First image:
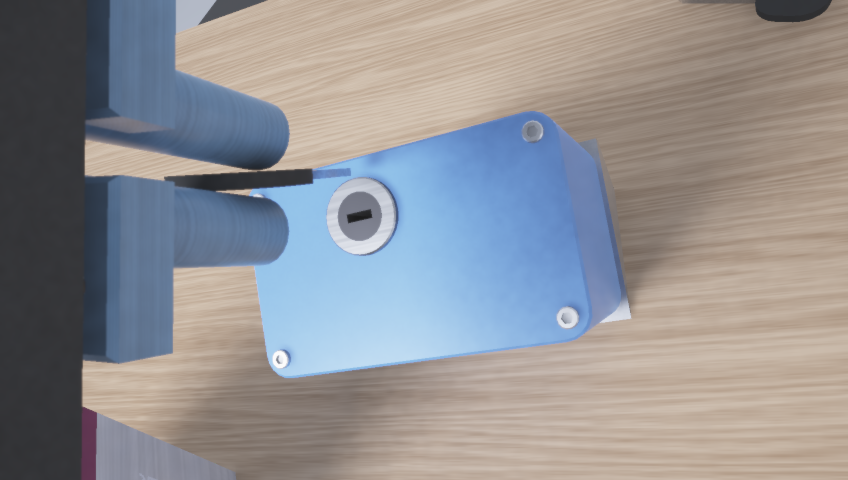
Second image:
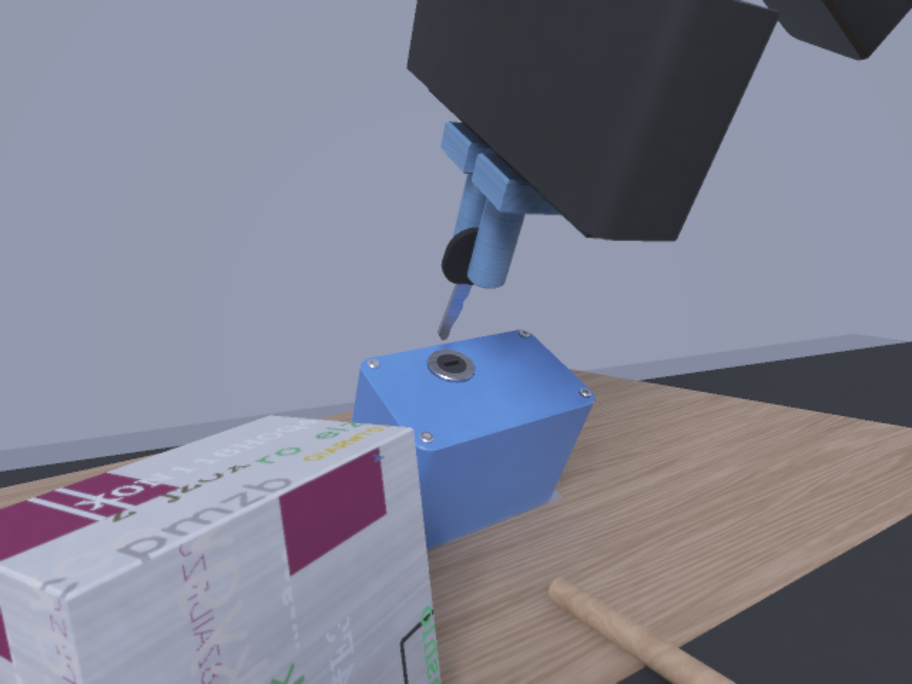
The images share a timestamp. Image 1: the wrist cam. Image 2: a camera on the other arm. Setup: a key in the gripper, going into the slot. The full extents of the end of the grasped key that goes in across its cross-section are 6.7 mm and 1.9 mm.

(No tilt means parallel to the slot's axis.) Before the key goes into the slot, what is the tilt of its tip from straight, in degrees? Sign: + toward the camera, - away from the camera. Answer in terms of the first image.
-3°

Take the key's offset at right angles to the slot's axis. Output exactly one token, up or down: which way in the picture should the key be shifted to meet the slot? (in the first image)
down

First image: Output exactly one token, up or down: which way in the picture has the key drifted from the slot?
up

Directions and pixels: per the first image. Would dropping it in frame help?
Yes

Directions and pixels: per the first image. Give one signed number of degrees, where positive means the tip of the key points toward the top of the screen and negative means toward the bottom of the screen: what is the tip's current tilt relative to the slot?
8

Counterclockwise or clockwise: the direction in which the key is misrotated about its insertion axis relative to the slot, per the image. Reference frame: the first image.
clockwise

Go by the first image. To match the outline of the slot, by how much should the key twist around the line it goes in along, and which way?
Anticlockwise, 11°.

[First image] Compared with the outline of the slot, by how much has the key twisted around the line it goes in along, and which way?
Clockwise, 11°.

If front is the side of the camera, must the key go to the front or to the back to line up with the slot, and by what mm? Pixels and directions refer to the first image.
To the front, 2.7 mm.

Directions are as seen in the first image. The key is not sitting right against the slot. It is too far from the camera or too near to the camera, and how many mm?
Too far from the camera, by 2.7 mm.

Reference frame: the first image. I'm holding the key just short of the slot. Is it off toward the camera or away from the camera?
It's off away from the camera.
